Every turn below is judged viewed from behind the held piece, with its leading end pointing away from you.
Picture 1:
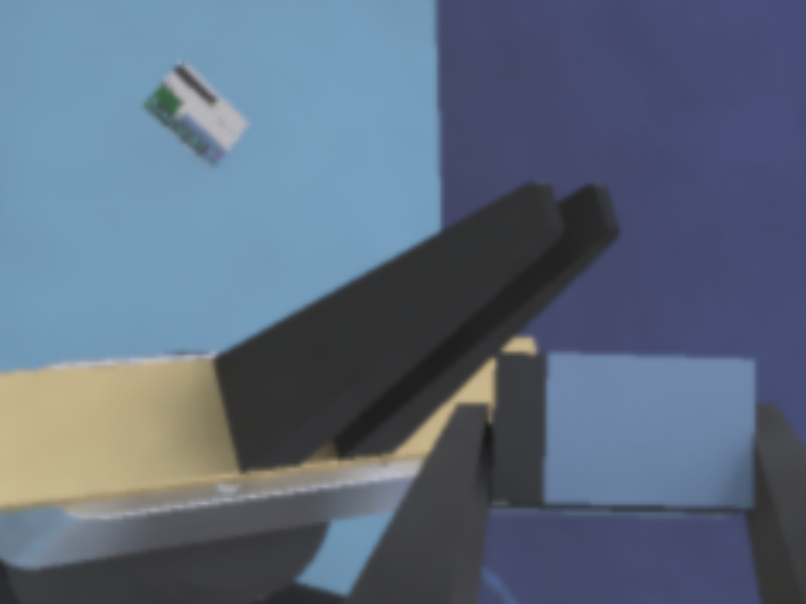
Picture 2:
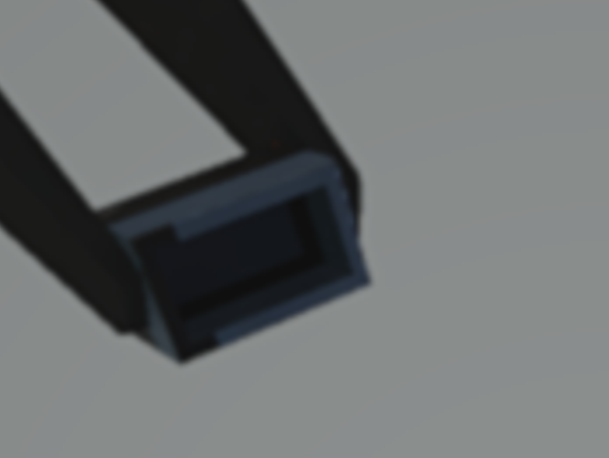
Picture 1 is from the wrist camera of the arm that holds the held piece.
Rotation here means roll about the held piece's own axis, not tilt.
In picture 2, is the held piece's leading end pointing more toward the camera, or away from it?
toward
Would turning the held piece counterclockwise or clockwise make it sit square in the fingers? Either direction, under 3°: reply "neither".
neither
